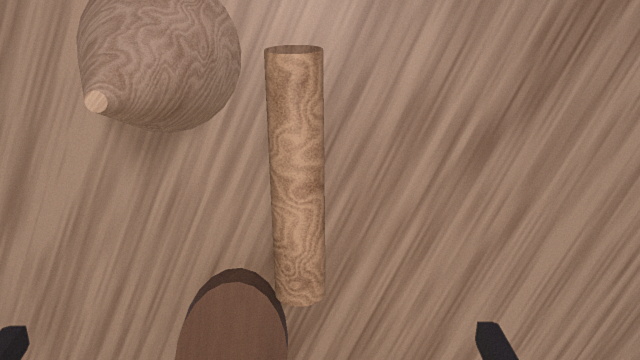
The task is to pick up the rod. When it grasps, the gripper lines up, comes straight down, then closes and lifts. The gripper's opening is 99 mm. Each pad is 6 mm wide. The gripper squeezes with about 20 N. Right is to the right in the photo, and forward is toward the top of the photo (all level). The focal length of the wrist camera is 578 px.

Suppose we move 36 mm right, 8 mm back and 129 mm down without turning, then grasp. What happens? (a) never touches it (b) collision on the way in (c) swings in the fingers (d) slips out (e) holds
e
